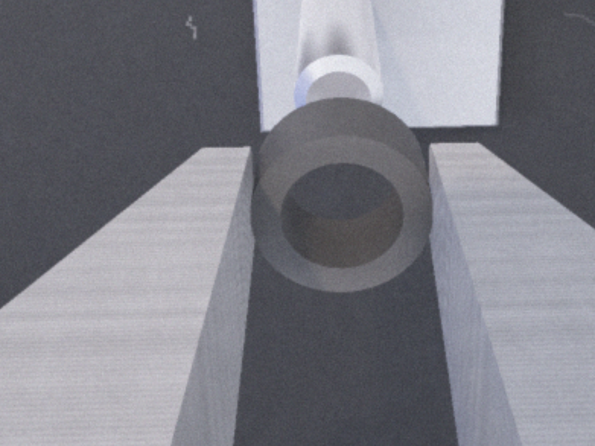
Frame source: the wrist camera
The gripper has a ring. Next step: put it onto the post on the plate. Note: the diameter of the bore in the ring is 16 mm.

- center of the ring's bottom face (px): (340, 172)
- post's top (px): (338, 101)
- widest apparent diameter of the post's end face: 66 px
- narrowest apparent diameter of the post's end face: 59 px
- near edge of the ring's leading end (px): (338, 96)
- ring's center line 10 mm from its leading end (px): (341, 211)
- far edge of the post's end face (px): (339, 130)
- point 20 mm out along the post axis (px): (340, 163)
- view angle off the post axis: 26°
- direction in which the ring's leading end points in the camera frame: [-0.04, -0.37, 0.93]
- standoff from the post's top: 21.5 mm
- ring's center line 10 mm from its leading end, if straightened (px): (341, 211)
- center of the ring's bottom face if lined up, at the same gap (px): (340, 168)
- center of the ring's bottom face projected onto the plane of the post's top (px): (338, 104)
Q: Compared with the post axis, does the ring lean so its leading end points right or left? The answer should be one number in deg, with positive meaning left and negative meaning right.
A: 0
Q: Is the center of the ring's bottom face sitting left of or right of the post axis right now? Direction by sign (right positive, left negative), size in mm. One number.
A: 0.0
